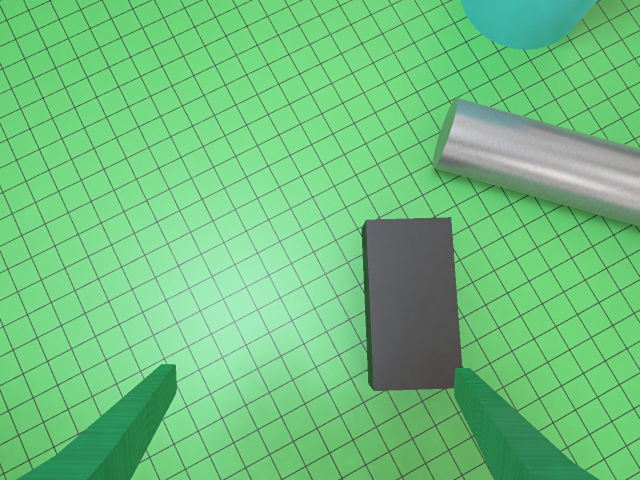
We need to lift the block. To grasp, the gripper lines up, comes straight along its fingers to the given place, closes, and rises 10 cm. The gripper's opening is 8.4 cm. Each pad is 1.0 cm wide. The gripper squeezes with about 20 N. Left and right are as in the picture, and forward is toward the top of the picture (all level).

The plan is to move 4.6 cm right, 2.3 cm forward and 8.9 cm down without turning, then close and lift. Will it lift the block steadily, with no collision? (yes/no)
yes

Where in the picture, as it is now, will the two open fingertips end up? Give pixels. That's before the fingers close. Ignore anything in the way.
[324, 306] and [496, 309]

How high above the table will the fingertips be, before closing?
2.5 cm

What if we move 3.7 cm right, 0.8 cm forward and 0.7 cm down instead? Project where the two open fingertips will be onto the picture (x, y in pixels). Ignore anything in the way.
[300, 348] and [564, 352]

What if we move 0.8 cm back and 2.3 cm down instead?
[194, 393] and [437, 396]
